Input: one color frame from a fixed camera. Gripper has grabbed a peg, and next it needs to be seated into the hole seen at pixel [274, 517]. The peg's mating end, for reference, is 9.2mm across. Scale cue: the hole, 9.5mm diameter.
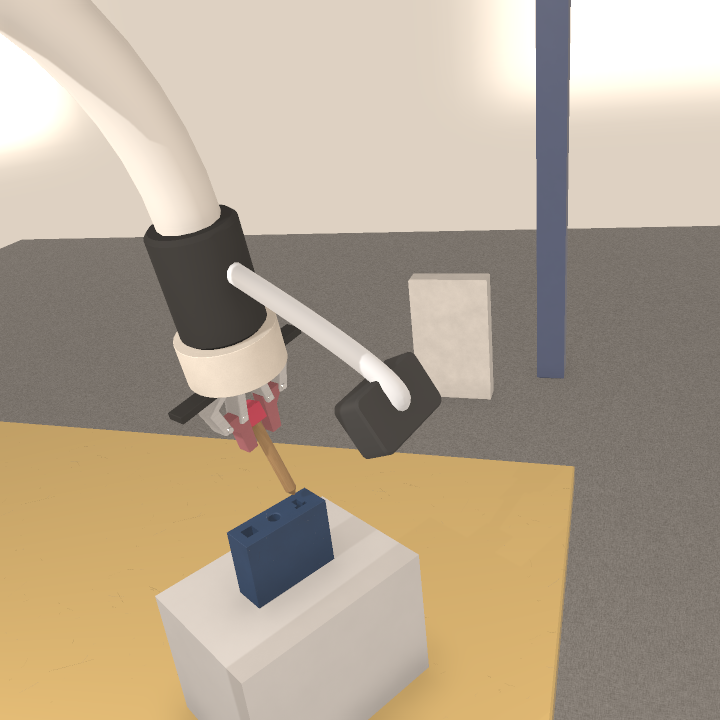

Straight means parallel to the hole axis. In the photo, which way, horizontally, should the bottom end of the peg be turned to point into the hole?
Left
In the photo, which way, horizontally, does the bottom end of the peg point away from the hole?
Right
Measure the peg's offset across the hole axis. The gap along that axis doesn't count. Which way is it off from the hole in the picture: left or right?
Right
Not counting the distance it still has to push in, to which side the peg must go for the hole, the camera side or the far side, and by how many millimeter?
To the camera side, 14 mm.
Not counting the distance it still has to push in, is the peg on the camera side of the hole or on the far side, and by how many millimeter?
On the far side, 14 mm.
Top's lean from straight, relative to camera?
6° away from the camera.
